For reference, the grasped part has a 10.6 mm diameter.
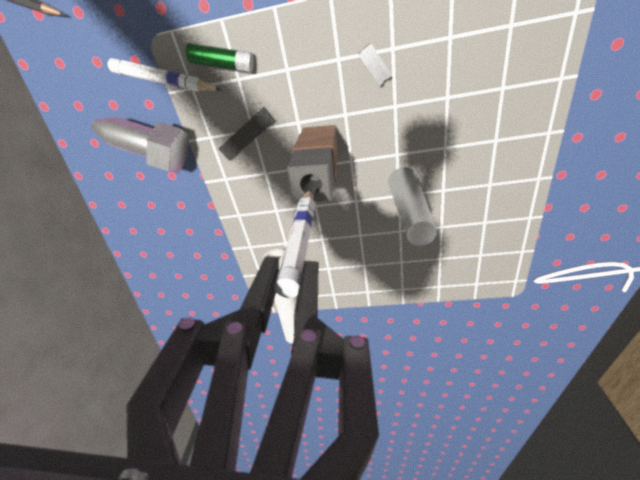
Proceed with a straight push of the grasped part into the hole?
Yes. It's lined up and straight, so slide it straight in.
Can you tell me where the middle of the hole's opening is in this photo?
[310, 184]
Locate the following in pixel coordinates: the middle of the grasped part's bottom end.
[309, 190]
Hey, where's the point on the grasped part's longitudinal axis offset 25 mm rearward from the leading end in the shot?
[305, 209]
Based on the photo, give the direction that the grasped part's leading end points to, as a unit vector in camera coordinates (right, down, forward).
[0.08, -0.56, 0.83]
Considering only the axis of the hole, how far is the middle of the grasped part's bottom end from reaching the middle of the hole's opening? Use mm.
7 mm
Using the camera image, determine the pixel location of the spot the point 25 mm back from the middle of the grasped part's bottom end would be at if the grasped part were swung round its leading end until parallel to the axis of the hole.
[305, 209]
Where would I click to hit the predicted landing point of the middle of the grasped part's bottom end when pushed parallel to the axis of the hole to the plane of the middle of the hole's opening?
[310, 185]
